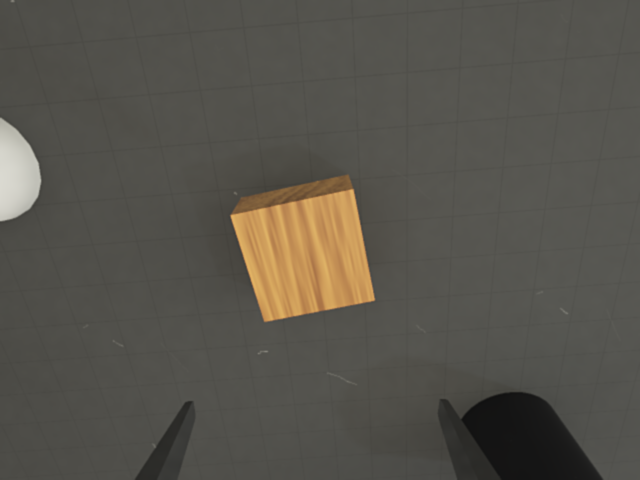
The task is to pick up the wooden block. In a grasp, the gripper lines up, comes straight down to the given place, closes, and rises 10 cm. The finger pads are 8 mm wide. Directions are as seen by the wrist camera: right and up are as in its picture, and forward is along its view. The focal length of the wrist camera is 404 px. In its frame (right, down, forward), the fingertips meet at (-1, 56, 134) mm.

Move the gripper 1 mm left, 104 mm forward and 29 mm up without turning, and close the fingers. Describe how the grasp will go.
It's held firmly, and lifts cleanly.

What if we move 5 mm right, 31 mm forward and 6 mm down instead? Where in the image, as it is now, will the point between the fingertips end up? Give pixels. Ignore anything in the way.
(330, 389)

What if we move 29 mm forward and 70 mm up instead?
(317, 203)

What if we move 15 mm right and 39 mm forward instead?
(352, 369)

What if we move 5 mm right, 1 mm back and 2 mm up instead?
(333, 402)
